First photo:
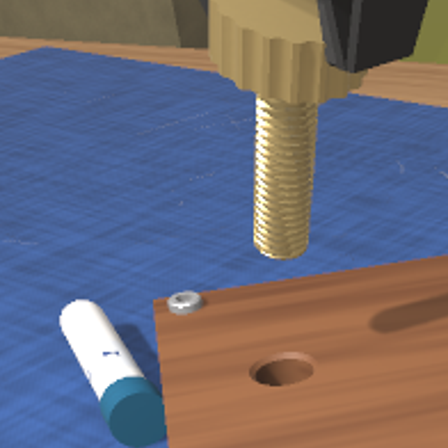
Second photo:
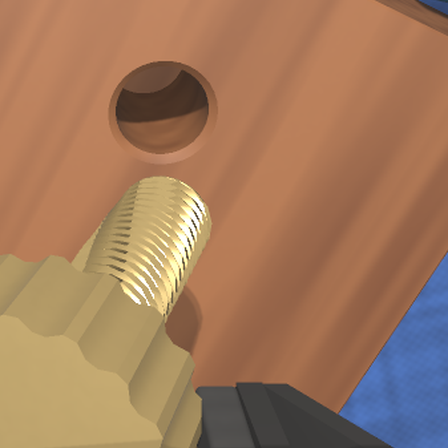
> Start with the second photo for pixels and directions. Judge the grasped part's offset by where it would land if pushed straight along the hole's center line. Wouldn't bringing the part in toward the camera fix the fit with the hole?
Yes
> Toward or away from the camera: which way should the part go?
Toward the camera
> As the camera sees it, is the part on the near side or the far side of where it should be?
the far side
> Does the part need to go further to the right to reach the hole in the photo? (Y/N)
Y
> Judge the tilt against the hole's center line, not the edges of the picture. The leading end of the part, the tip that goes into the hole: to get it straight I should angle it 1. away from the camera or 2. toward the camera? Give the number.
2
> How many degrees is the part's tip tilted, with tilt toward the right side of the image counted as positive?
19°
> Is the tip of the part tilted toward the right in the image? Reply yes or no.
yes
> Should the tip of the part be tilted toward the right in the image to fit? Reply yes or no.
no
